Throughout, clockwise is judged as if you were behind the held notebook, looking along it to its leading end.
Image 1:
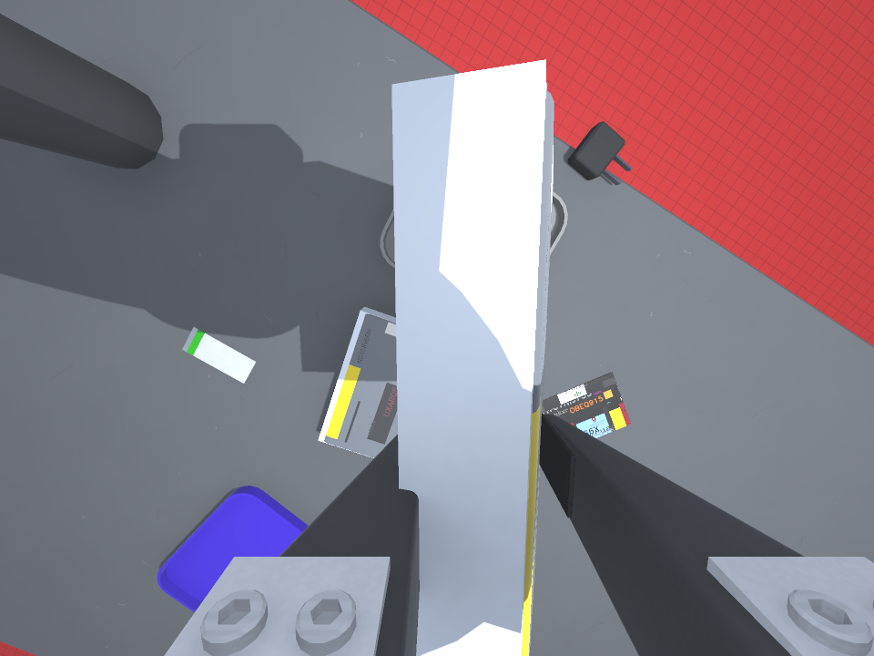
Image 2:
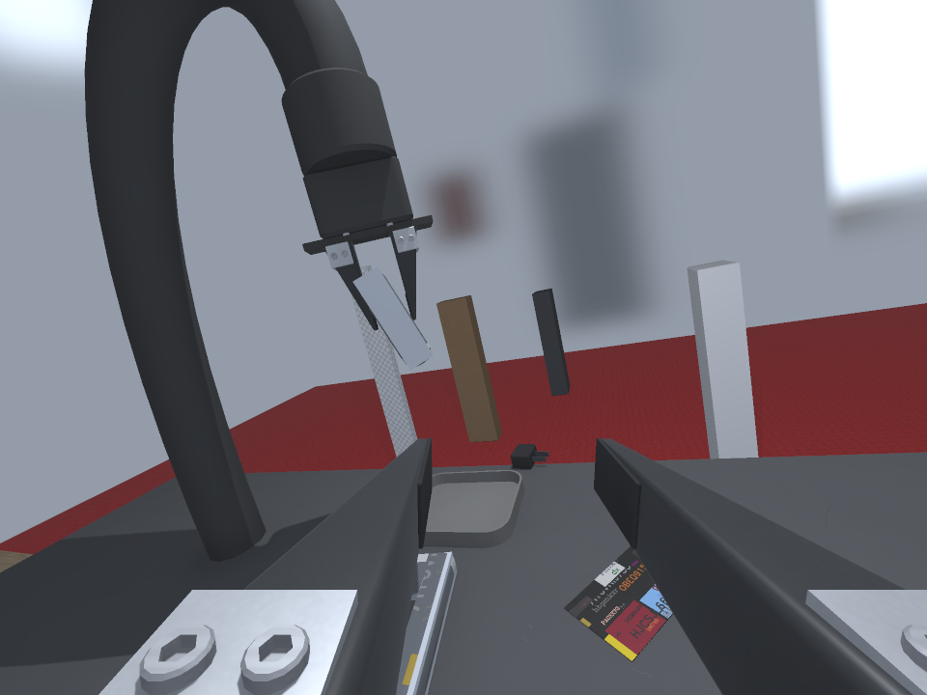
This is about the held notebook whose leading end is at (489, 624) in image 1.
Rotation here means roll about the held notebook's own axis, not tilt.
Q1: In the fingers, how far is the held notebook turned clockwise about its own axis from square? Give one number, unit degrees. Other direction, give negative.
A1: 17

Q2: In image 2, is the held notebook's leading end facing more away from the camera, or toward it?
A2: Toward

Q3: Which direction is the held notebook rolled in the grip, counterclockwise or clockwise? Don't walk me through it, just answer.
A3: Clockwise
